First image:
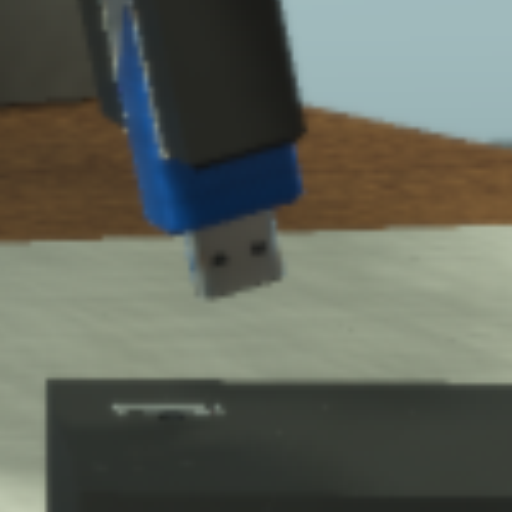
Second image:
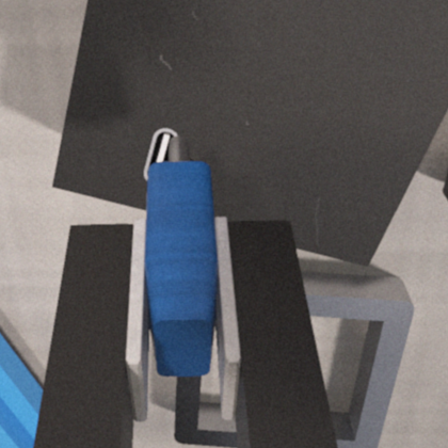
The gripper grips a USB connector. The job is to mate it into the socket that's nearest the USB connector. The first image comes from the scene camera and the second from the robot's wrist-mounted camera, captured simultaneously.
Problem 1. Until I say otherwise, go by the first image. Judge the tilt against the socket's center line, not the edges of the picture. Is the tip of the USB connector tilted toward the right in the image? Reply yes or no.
yes

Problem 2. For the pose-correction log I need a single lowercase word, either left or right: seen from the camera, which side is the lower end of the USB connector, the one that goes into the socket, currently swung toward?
right

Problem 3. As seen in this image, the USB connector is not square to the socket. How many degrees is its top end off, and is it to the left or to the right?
12 degrees, to the left

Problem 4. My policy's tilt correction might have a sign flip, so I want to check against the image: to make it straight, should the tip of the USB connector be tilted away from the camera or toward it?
The tip should be tilted toward the camera.

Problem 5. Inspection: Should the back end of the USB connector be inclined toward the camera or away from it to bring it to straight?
The back end should be inclined 9° away from the camera.

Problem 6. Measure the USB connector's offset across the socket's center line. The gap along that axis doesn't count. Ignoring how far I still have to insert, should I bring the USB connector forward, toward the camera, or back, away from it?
I should bring it back.

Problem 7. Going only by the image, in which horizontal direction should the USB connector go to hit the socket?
Leftward

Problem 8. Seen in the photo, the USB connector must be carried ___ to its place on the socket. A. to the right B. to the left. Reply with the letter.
B
